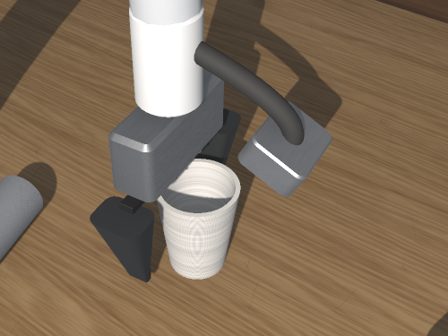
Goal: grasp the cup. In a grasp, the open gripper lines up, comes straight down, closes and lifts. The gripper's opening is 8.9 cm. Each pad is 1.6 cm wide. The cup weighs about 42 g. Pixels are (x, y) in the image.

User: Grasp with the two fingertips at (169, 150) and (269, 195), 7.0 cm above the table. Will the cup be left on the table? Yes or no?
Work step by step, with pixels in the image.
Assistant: Way in: clear.
The fingers overlap it by 0.7 cm from their tips.
They meet a corner or a slope.
That's too steep for friction to hold.
Answer: Yes
